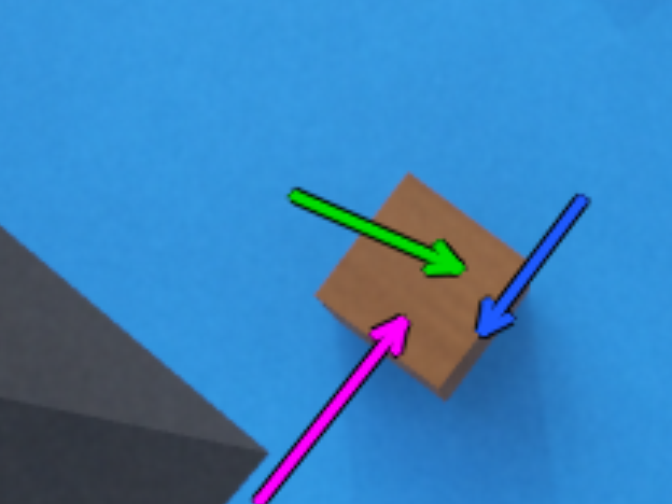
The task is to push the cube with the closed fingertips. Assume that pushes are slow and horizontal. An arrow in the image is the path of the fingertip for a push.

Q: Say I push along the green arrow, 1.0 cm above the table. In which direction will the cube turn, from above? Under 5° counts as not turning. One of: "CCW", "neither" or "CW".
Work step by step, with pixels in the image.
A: The push goes from [294, 195] to [457, 267].
In the image, it goes mostly right.
The center of mass is at [428, 293].
The push's line passes above the center of mass.
Pushing right, above the center of mass, turns it clockwise.
Answer: CW
